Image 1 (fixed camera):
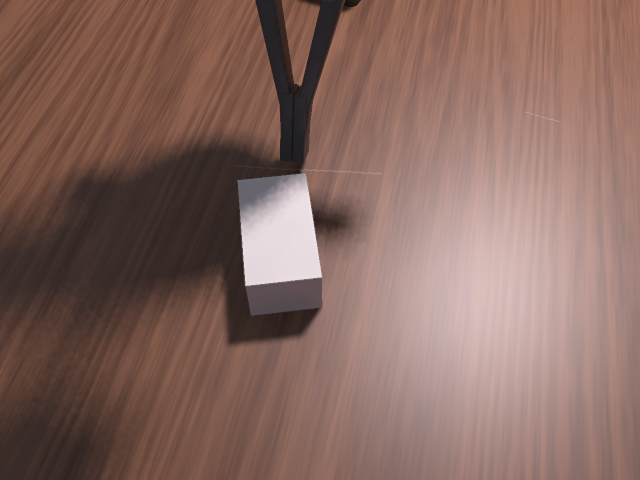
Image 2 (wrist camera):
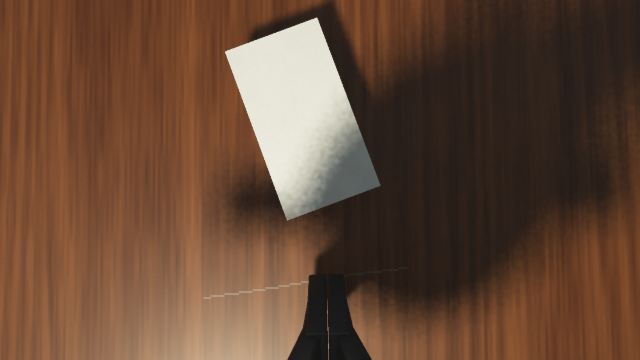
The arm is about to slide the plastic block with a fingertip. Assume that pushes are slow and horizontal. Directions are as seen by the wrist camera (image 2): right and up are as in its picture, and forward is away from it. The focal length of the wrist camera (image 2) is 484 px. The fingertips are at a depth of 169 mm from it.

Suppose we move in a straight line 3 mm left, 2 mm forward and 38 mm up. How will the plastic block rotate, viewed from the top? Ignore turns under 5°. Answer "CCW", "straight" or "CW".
straight
